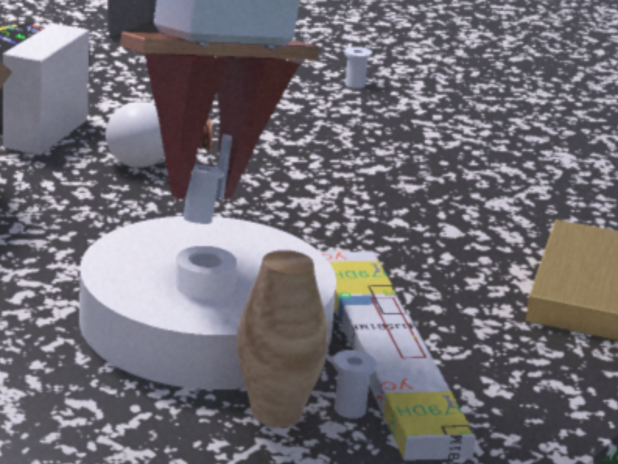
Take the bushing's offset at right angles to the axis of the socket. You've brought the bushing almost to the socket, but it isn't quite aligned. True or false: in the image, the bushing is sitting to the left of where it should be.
True

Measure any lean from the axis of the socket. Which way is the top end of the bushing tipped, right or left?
It's tipped right.

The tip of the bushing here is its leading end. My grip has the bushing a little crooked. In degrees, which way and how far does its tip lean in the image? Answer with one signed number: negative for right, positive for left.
5°

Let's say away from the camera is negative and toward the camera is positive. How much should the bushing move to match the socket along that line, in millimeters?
+5 mm

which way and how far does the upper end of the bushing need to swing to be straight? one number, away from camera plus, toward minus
-12°

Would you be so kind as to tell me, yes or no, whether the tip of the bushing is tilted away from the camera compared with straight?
No

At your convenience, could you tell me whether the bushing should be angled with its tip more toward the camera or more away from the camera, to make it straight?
Away
